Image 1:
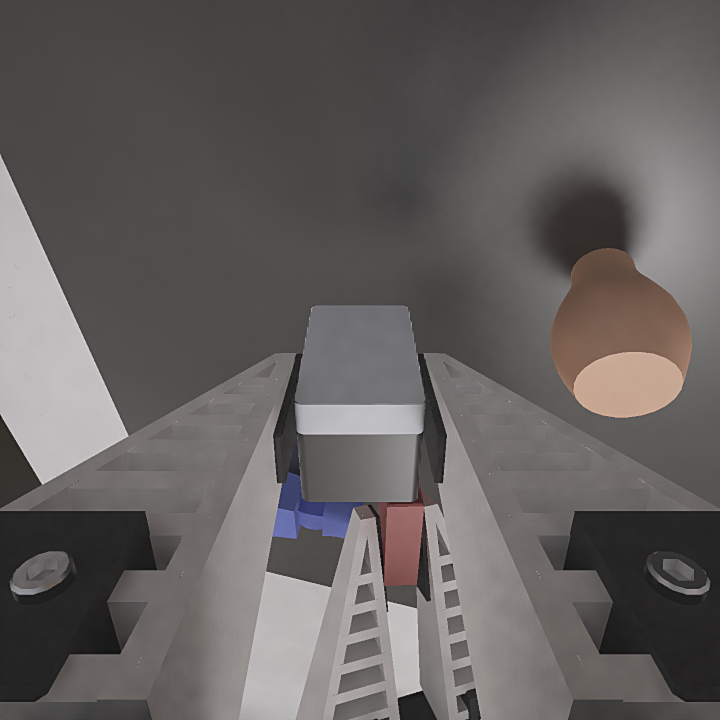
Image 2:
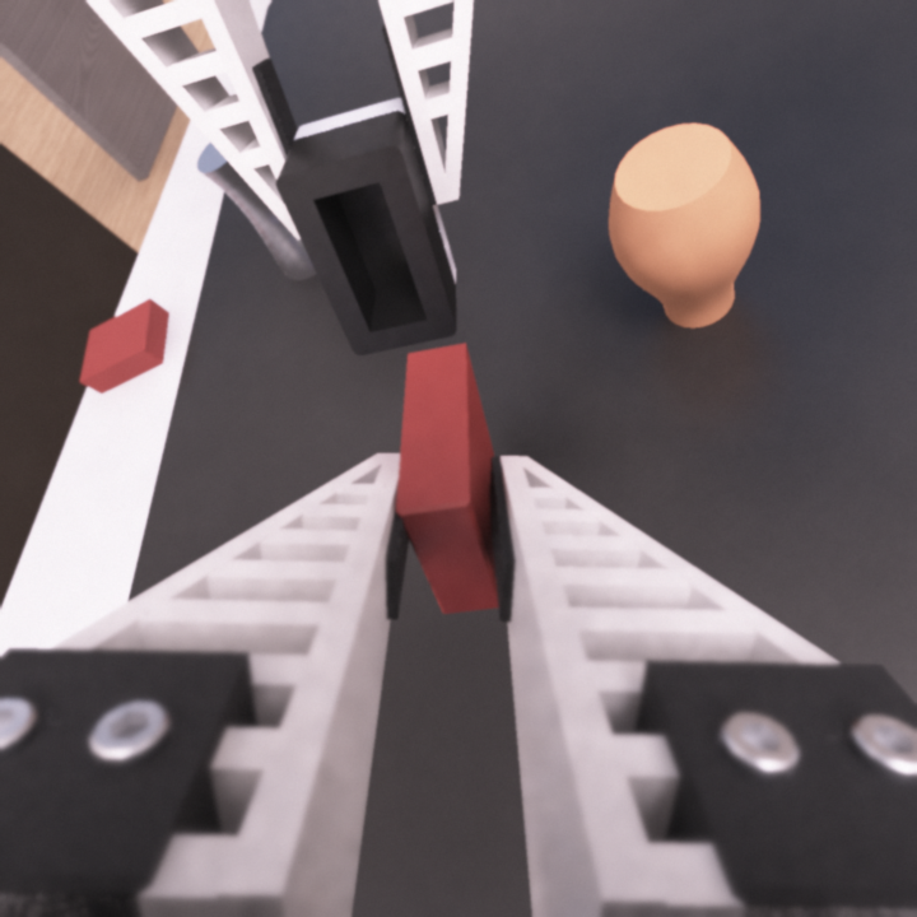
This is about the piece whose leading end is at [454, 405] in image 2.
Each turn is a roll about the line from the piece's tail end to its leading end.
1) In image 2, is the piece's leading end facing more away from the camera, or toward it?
Away
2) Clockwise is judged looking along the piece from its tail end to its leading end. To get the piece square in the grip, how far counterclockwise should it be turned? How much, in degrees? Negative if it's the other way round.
-13.4
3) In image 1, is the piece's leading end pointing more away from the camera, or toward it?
Toward
